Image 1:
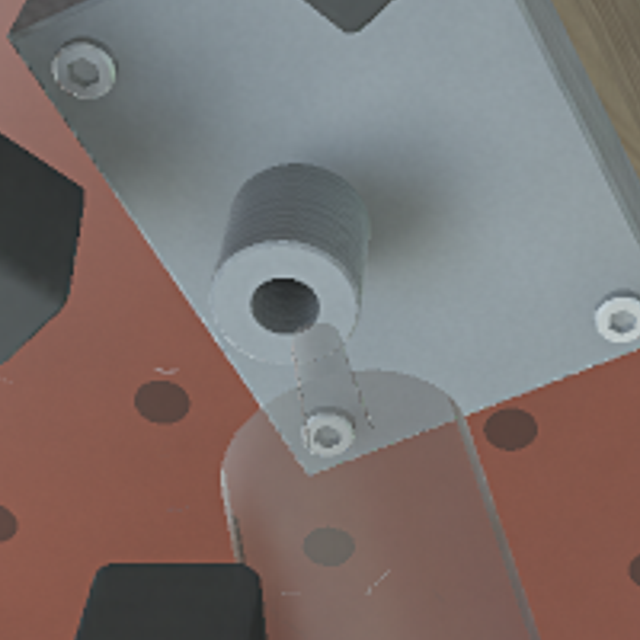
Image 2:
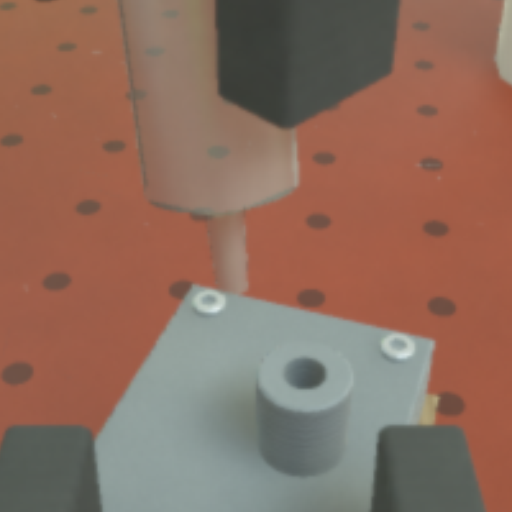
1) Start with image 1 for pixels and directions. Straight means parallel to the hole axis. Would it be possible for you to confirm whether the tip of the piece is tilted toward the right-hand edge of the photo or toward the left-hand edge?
It is tilted toward the left-hand edge.
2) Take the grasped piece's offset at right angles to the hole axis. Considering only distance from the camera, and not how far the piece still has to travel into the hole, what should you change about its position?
Move it farther from the camera
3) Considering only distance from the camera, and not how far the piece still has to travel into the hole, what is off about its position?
It is too close to the camera
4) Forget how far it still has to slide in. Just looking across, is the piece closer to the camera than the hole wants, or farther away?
closer
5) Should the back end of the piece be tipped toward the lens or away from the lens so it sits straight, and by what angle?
Toward the lens, 5°
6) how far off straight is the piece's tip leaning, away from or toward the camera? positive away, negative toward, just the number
-5°
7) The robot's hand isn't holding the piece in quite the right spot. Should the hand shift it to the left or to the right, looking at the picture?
It should shift it to the left.
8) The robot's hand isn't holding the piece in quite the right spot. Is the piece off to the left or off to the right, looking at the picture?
It's off to the right.
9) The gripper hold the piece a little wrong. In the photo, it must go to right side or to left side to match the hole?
Left side
